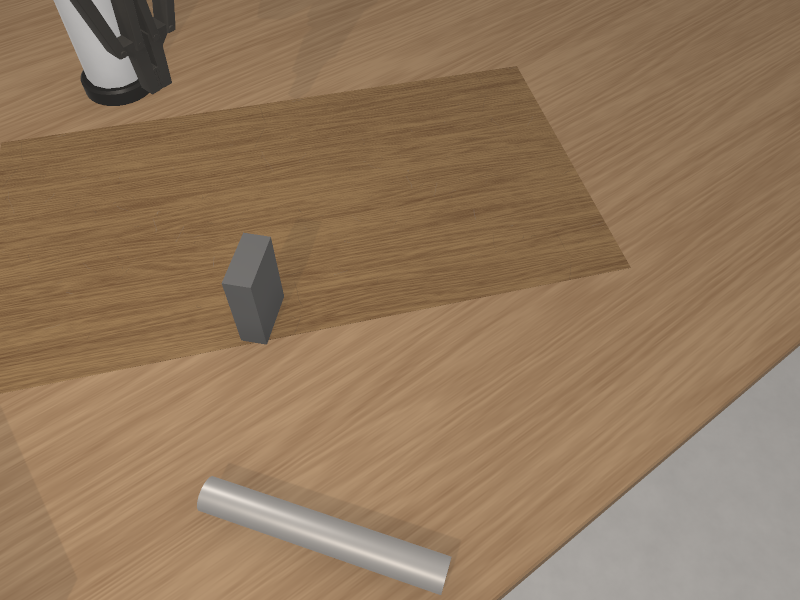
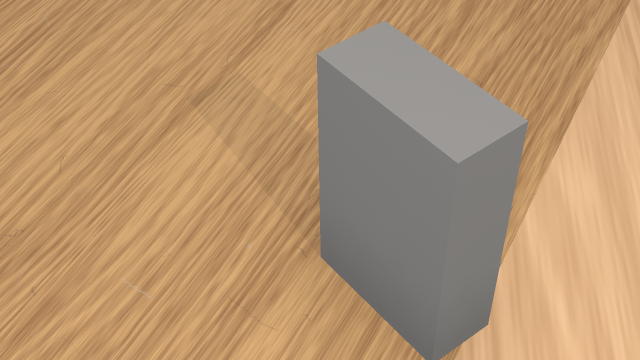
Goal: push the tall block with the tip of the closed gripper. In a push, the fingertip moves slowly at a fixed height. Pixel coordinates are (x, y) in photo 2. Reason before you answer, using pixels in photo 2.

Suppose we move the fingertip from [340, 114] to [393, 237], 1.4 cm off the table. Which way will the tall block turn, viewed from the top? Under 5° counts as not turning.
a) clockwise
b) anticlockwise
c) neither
Center of mass: [408, 199]
The line of the push goes through the center of mass.
That leaves almost no lever to turn it.
Answer: c
